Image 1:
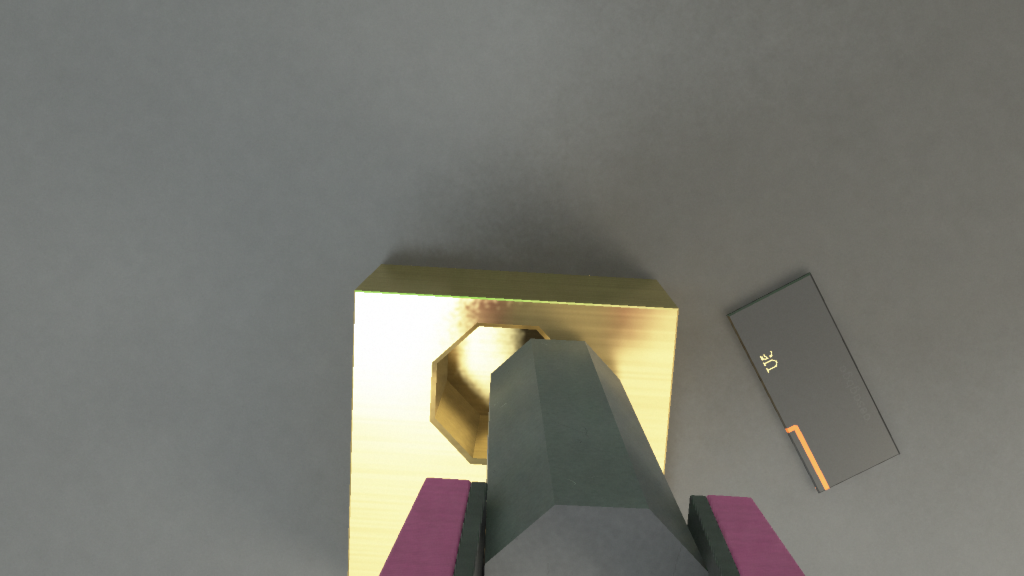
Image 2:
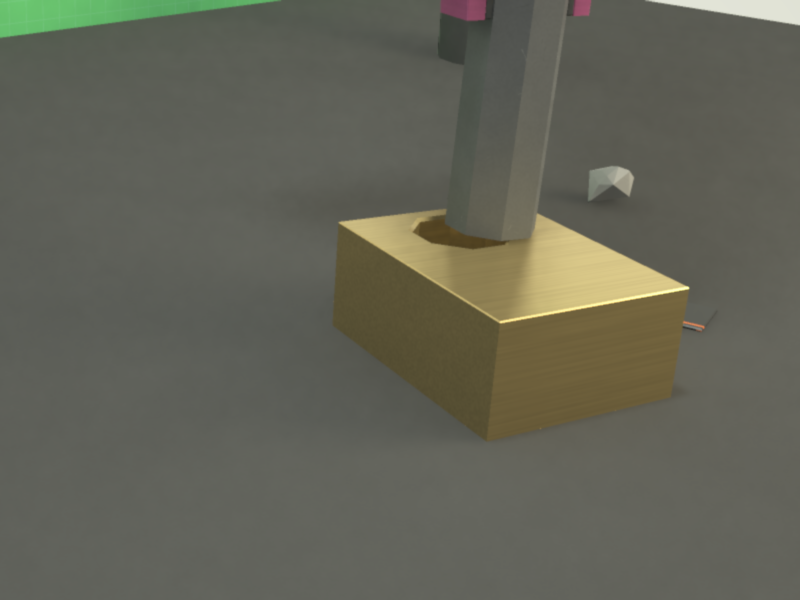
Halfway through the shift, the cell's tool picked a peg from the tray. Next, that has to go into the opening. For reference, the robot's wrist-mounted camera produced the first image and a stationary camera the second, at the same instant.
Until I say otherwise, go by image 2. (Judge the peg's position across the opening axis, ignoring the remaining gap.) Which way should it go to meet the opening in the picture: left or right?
Left

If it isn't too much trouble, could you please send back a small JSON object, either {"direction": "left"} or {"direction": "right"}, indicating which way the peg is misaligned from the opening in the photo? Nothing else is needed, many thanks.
{"direction": "right"}

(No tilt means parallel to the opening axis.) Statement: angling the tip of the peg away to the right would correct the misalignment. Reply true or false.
true

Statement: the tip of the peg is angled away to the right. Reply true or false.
false

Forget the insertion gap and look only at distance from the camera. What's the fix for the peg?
Move it toward the camera.

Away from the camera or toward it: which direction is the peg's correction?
Toward the camera.
